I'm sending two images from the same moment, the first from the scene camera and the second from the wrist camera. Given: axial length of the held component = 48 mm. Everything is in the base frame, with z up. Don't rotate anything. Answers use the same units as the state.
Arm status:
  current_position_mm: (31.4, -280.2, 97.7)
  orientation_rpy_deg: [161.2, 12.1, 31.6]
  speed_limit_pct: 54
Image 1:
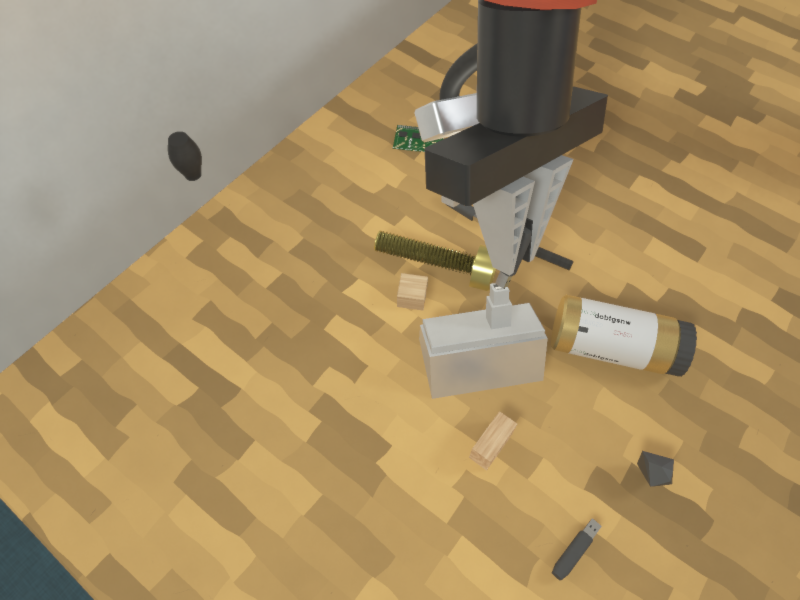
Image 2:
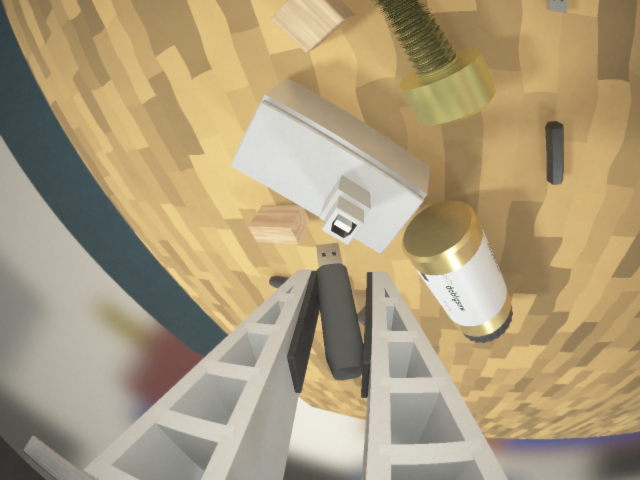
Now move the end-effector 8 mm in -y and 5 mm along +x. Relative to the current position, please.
(5.0, -8.0, 0.0)
